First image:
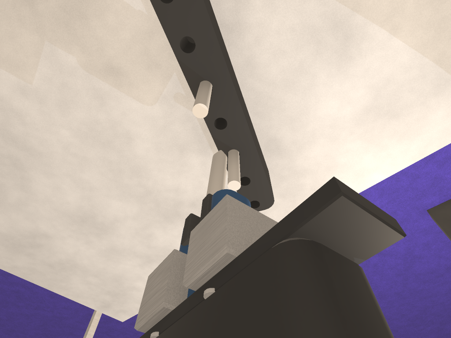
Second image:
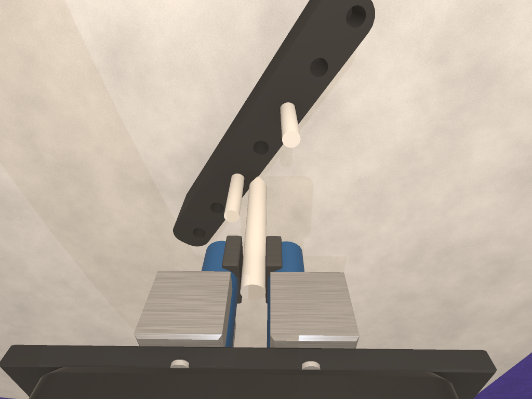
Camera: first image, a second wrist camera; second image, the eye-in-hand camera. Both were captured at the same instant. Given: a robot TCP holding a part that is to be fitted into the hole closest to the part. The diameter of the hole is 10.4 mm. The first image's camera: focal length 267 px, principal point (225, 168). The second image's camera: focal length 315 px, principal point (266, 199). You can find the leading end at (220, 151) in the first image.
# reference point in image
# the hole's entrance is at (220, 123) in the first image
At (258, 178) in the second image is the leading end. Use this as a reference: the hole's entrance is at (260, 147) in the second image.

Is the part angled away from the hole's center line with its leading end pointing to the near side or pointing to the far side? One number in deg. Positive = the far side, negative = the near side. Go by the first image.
1

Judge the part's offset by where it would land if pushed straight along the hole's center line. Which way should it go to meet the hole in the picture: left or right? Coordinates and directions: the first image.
Left

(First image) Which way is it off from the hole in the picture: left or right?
Right

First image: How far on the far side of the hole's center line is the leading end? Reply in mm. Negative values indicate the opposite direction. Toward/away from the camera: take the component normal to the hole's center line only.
0.4

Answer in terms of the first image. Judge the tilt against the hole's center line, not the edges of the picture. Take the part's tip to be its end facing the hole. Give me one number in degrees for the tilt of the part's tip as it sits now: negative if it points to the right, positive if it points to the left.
-2°

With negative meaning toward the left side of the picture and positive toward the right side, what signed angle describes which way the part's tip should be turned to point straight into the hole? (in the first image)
-2°

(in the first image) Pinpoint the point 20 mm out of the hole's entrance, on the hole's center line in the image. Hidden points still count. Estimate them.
(219, 135)

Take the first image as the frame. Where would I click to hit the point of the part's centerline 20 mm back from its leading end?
(218, 168)

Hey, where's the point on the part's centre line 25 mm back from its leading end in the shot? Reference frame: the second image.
(257, 205)

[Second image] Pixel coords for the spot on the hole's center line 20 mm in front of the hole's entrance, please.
(260, 162)

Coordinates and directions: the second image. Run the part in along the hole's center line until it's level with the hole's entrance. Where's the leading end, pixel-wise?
(260, 146)

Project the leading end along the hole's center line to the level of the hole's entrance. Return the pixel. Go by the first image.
(222, 124)
